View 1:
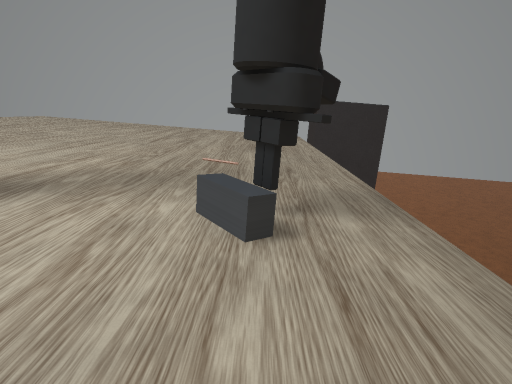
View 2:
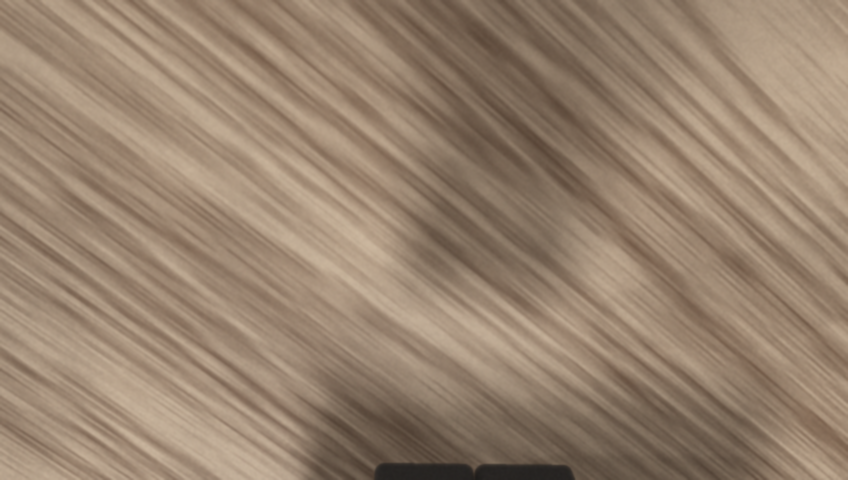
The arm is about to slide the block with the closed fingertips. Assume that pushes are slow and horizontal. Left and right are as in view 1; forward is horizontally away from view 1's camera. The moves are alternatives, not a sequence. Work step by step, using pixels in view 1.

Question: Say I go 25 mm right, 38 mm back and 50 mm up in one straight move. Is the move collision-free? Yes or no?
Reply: Path of the gripper's tip: (264, 187) to (304, 137)
Height above the table: 25 mm to 75 mm
Nothing is in the way.
Answer: Yes

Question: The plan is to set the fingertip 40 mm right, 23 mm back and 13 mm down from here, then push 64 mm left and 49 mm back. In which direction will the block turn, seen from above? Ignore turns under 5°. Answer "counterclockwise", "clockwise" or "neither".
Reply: Center of mass: (232, 203)
Path: (310, 211) to (232, 226)
Looking along the push, its line passes 33 mm left of the center of mass.
Pushing on the left turns it clockwise.
Answer: clockwise

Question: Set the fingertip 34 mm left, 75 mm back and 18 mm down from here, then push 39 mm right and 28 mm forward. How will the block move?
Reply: Center of mass: (232, 203)
Path: (216, 233) to (271, 223)
Looking along the push, its line passes 30 mm right of the center of mass.
Pushing on the right turns it counterclockwise.
Answer: It slides, and turns counterclockwise by about 45° (seen from above).

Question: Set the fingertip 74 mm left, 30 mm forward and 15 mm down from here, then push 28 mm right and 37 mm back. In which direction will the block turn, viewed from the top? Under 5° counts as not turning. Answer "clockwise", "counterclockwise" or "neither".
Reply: Center of mass: (232, 203)
Path: (189, 189) to (212, 201)
The line of the push goes through the center of mass.
That leaves almost no lever to turn it.
Answer: neither

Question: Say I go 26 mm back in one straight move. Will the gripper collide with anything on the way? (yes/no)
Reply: Path of the gripper's tip: (264, 187) to (265, 194)
Height above the table: 25 mm to 25 mm
Nothing is in the way.
Answer: no

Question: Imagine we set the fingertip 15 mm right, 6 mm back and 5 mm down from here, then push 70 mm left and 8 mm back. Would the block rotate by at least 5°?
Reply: Center of mass: (232, 203)
Path: (280, 195) to (201, 191)
Looking along the push, its line passes 22 mm right of the center of mass.
Pushing on the right turns it counterclockwise.
Answer: Yes.

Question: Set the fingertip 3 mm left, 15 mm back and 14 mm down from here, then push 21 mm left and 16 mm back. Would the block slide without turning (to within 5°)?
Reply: Center of mass: (232, 203)
Path: (260, 206) to (234, 209)
The line of the push goes through the center of mass.
That leaves almost no lever to turn it.
Answer: Yes

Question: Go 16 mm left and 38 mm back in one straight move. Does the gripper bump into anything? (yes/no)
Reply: Path of the gripper's tip: (264, 187) to (245, 196)
Height above the table: 25 mm to 25 mm
After 28 mm, a finger hits the block at (248, 182).
Answer: yes
